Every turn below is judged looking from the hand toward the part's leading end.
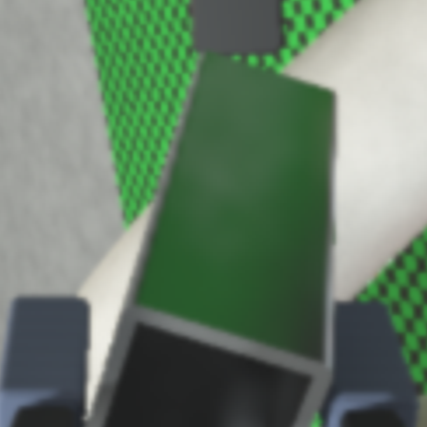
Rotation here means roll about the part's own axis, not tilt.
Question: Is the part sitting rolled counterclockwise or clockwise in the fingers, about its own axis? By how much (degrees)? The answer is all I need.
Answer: clockwise, 13.9 deg
